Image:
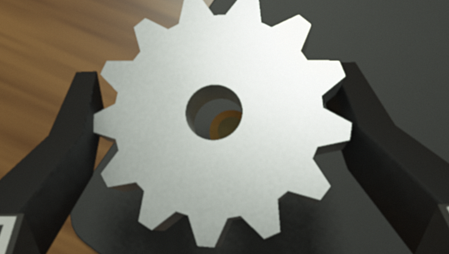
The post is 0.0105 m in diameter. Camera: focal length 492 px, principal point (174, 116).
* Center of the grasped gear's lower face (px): (220, 124)
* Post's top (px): (231, 130)
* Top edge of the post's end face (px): (231, 116)
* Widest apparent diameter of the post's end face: 28 px
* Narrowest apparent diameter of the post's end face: 27 px
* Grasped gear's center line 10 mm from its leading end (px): (214, 112)
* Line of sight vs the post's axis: 7.8°

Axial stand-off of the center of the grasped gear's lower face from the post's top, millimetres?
Unclear when looking along the axis: probably 3 to 15 mm. A look from the side would settle it.
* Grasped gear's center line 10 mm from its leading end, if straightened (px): (219, 116)
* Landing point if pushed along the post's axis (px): (220, 129)

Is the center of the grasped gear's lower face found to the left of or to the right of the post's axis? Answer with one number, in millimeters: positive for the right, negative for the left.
-2.5

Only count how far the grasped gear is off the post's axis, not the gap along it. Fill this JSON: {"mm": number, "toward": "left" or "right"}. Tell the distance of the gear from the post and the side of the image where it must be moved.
{"mm": 2.5, "toward": "right"}

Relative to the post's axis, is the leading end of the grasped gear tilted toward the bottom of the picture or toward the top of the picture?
Down

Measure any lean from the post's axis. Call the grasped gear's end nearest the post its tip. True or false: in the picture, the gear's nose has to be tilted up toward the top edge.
True

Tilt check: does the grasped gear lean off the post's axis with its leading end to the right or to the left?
Right
